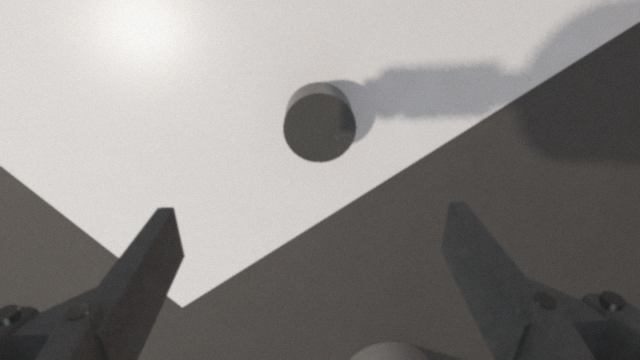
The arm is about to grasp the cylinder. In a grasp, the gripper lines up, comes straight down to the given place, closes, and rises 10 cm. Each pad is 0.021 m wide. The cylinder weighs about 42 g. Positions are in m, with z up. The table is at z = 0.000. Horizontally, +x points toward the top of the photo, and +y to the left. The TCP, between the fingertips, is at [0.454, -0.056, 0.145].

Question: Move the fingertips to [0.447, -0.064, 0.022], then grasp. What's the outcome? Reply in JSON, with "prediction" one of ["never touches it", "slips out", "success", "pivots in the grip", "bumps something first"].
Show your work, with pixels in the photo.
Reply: Open fingertips: [251, 128] and [393, 126]
Their height above the table: 0.022 m
Way in: clear.
The fingers overlap it by 0.006 m from their tips.
Width at the pads: 0.045 m
Once gripped, the pads press on it head-on.
Weight: about 42 g
Center of mass: [319, 122], 0.001 m horizontally from the middle of where it's gripped
The pads can hold that.
Answer: {"prediction": "success"}
